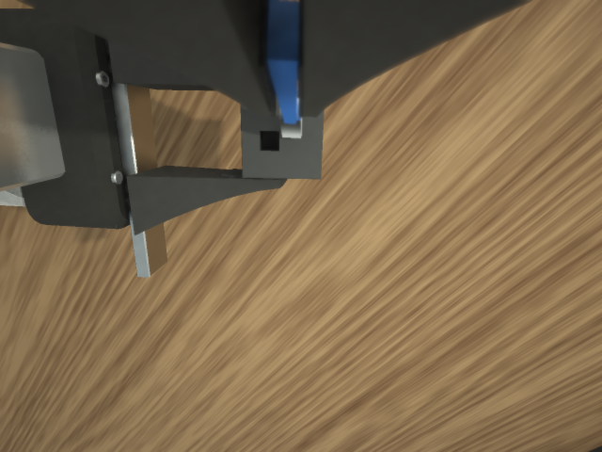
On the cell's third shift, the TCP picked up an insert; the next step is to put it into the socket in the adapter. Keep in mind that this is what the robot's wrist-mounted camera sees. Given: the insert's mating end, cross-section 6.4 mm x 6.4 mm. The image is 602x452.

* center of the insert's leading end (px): [292, 128]
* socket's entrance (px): [269, 140]
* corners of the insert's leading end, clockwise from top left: [283, 118], [302, 119], [301, 138], [282, 137]
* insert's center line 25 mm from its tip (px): [289, 100]
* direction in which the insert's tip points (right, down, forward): [0.00, 0.00, 1.00]
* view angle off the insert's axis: 17 deg

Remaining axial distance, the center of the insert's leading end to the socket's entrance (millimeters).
Hard to tell when looking along the axis: roughly 0 to 5 mm. A look from the side would settle it.
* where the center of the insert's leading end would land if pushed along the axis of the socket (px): [292, 128]

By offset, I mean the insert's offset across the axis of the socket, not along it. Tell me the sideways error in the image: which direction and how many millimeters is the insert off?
Right, 8 mm

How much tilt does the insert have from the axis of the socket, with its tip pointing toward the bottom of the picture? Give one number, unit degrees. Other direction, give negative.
18

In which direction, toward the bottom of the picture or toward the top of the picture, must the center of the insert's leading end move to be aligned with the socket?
down

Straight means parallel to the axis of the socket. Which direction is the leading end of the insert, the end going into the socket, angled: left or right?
right

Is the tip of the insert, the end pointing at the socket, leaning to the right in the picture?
Yes
